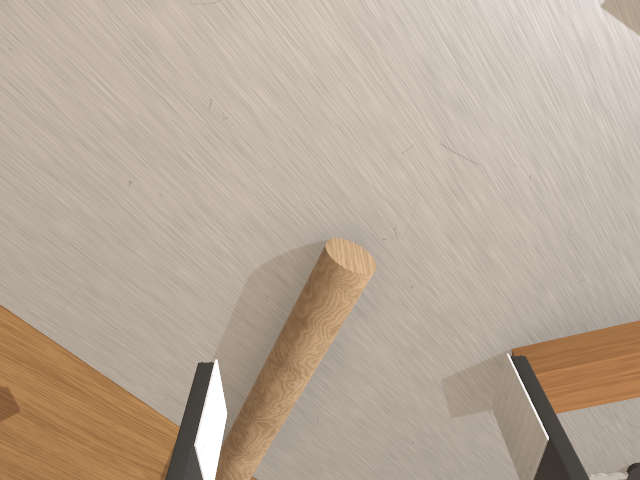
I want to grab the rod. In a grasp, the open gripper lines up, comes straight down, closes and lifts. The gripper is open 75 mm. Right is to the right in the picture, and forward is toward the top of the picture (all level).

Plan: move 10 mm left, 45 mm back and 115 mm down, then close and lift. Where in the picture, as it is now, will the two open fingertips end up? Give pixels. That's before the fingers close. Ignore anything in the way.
[249, 274] and [391, 271]

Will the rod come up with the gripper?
Yes.
